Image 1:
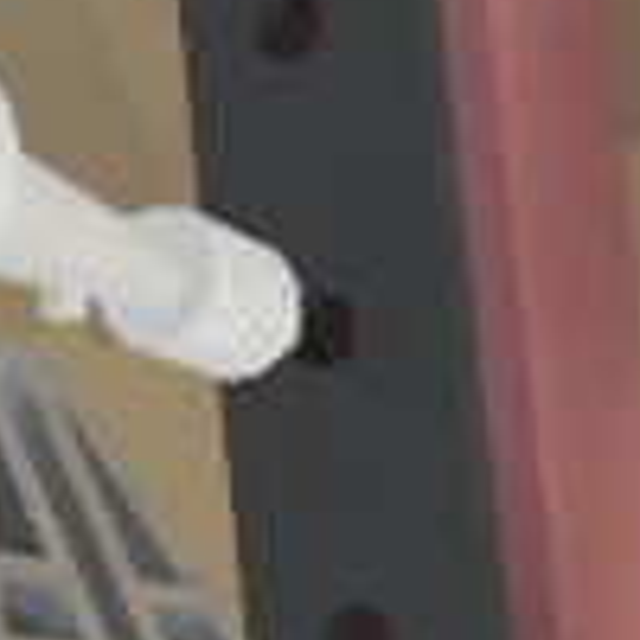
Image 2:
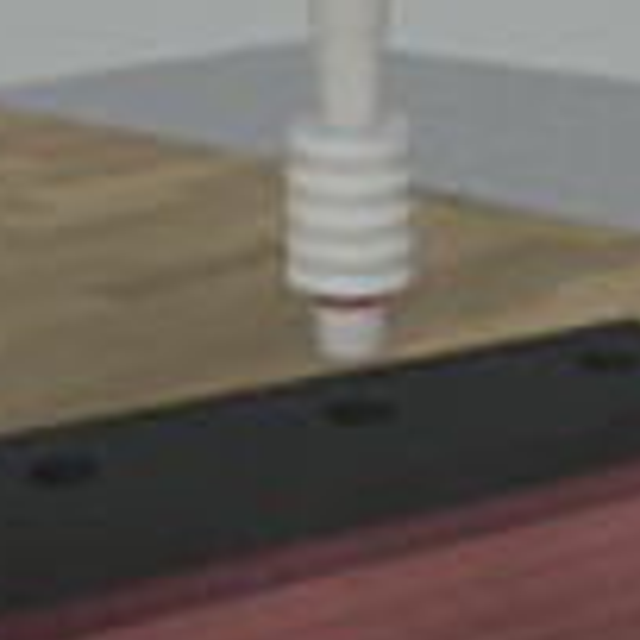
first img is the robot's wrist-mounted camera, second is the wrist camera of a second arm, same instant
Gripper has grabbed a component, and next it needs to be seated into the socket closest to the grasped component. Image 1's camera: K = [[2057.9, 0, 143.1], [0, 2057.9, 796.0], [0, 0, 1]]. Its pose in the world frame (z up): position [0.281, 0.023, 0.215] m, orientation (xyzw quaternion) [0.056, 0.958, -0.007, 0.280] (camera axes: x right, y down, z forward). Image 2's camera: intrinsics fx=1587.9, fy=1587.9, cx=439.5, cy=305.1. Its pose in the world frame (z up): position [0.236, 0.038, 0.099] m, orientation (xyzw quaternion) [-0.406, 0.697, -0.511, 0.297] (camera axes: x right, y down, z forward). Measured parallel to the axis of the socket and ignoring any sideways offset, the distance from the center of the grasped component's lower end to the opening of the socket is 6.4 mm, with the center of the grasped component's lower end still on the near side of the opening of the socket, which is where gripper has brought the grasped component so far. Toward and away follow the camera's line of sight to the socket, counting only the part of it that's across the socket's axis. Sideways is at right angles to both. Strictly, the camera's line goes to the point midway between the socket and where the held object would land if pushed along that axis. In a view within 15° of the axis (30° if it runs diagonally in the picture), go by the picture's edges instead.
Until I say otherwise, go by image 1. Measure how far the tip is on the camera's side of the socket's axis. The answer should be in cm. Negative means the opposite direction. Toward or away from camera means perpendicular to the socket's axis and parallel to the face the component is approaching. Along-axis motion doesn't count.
-0.2
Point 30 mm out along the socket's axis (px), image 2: [355, 108]
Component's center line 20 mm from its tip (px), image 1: [168, 282]
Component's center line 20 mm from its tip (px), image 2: [350, 146]
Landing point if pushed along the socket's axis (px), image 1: [305, 336]
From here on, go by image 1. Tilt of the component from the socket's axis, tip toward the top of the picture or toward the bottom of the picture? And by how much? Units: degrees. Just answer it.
1° down
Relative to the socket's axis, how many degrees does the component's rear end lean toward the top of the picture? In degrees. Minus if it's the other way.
1
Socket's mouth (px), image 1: [322, 331]
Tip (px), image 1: [272, 324]
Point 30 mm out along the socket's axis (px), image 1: [151, 268]
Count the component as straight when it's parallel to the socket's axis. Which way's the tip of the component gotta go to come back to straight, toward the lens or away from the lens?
Toward
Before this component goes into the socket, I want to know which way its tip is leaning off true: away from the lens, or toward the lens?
Away from the lens
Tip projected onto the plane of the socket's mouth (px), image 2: [351, 406]
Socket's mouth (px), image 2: [360, 412]
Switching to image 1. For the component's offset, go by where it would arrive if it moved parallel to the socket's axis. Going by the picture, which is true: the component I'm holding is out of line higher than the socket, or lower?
lower
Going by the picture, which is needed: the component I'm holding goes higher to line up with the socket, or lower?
higher
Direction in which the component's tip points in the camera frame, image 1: [0.49, -0.02, 0.87]
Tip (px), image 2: [350, 345]
